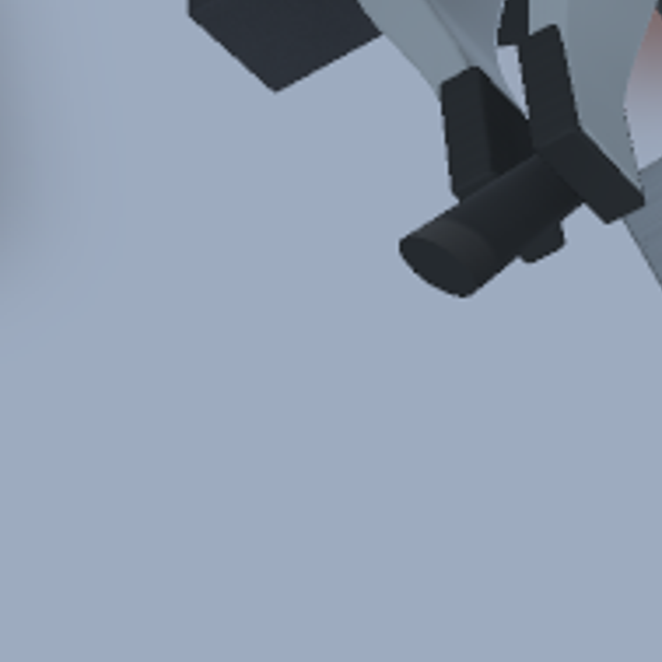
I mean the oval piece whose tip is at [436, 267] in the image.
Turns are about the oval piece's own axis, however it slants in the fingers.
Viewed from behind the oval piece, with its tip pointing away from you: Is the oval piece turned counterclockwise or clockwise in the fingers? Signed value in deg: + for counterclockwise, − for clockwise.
-29
